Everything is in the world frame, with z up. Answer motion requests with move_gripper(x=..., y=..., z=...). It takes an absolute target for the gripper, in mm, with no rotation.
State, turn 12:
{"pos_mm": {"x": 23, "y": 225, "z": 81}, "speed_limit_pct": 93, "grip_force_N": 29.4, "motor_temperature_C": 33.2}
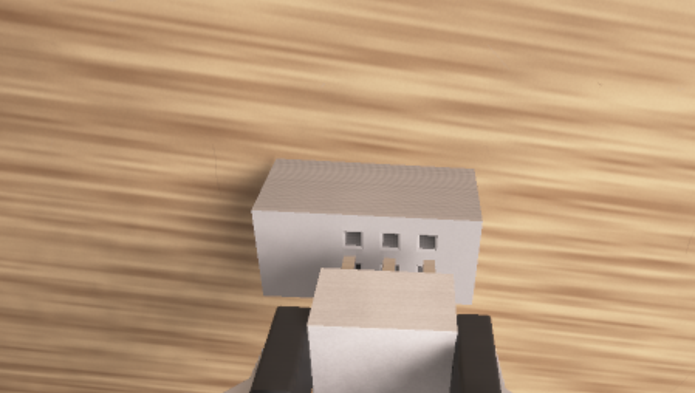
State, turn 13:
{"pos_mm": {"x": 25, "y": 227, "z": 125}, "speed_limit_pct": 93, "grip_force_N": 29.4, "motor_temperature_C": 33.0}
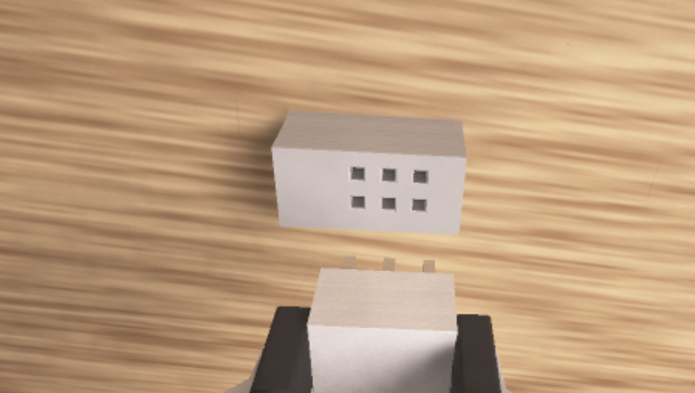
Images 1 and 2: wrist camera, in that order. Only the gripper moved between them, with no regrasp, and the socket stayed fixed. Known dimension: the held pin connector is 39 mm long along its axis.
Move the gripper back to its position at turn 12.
move_gripper(x=23, y=225, z=81)

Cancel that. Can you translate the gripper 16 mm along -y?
move_gripper(x=25, y=211, z=125)
